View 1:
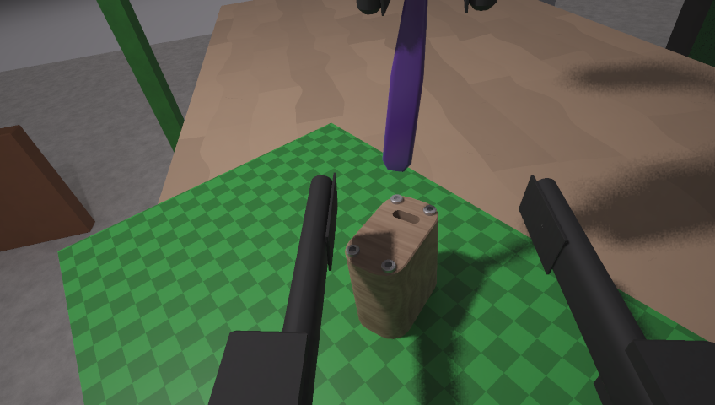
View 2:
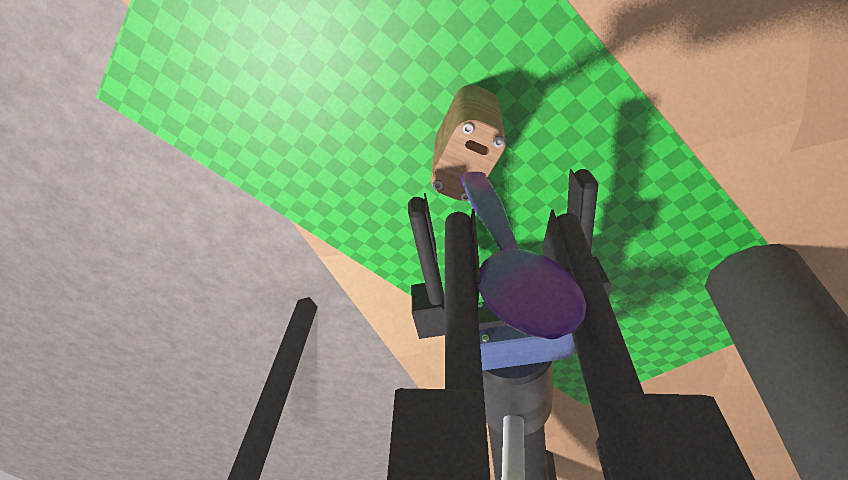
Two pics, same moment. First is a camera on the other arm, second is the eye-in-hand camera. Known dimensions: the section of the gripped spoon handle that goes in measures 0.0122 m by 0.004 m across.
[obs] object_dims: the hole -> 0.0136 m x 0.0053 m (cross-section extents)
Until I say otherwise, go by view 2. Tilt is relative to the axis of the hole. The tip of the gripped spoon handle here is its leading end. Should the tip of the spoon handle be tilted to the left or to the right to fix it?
The tip should be tilted to the right.

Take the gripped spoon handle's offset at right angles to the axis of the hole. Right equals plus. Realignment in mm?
3 mm

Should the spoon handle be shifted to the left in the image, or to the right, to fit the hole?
It should be shifted to the right.

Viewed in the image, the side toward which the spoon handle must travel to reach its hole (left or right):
Right

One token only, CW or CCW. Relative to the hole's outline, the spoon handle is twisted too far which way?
CCW

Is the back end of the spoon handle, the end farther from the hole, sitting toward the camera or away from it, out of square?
Toward the camera
